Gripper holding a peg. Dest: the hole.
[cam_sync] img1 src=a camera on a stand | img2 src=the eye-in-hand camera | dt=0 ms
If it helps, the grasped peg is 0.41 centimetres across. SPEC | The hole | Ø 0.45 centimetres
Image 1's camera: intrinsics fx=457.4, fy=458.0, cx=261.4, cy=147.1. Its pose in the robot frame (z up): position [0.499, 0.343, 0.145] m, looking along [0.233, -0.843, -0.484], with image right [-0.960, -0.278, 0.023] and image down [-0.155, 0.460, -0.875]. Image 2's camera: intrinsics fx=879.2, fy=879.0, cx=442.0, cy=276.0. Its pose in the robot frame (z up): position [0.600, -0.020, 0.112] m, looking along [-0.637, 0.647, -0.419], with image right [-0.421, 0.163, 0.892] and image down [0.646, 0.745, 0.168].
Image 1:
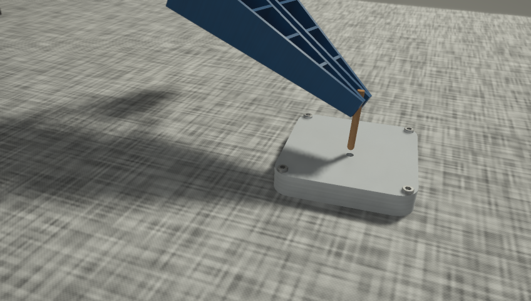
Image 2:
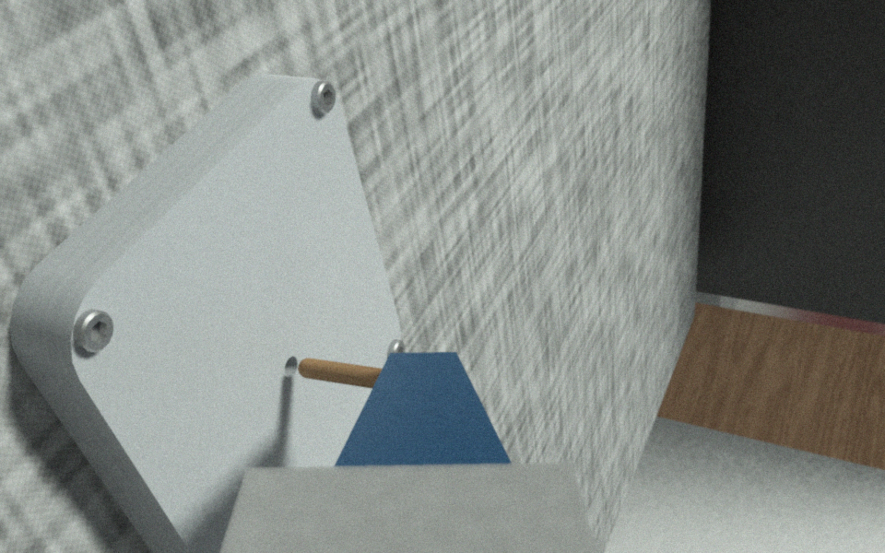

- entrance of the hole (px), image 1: [349, 154]
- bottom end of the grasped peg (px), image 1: [350, 149]
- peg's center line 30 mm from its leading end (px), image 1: [359, 101]
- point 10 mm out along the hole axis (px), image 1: [351, 139]
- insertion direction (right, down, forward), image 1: [-0.02, 0.87, 0.48]
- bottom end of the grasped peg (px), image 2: [300, 366]
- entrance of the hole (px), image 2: [291, 367]
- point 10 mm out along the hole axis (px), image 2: [332, 377]
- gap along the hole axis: 2.7 mm
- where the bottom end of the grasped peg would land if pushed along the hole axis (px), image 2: [288, 364]
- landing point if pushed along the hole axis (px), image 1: [349, 153]
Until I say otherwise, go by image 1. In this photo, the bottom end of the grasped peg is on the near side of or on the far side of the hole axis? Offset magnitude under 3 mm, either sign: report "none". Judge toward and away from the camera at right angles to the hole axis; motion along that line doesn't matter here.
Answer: none
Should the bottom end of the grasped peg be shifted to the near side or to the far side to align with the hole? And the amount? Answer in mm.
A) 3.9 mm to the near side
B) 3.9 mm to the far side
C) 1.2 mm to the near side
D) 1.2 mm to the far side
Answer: C
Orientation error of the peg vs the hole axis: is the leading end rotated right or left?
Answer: left
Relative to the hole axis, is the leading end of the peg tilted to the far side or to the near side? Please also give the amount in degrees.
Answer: near side, 5°
